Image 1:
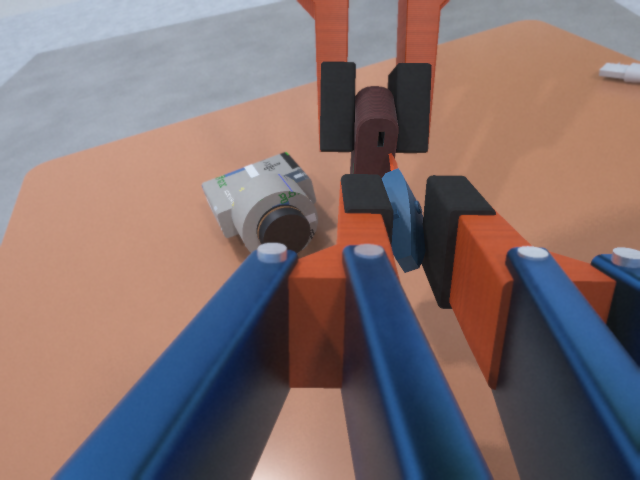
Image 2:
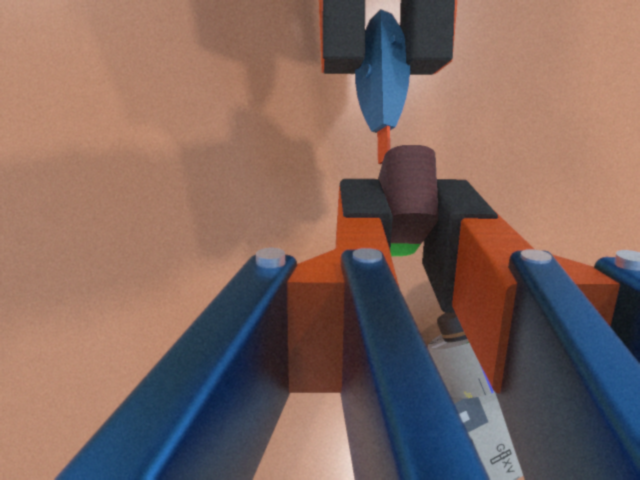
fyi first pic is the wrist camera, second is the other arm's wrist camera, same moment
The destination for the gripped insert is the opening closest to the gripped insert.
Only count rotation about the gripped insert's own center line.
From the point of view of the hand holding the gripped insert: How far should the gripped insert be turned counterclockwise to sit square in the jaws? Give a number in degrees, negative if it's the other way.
-29

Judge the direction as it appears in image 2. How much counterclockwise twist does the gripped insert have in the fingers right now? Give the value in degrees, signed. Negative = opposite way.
-29

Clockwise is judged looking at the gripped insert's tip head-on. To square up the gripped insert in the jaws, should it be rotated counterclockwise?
yes

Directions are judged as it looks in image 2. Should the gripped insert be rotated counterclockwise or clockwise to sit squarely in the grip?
counterclockwise

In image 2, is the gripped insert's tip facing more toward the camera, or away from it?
toward
